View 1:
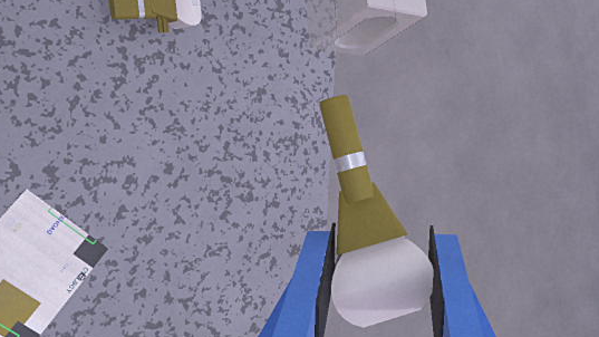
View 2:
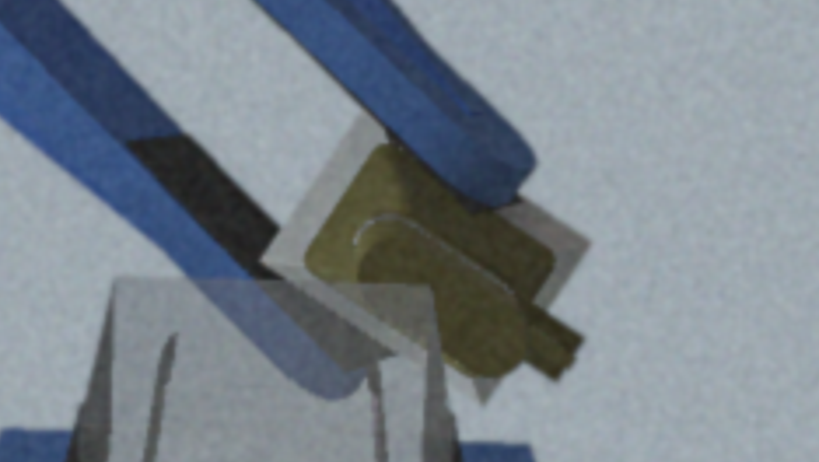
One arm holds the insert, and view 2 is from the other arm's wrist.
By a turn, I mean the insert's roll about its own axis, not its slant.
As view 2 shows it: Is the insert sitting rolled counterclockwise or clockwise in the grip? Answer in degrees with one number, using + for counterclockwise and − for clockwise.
3

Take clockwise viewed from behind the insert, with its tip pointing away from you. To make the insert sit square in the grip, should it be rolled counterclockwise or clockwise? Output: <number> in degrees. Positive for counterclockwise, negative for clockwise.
3

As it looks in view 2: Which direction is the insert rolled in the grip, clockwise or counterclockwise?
Counterclockwise
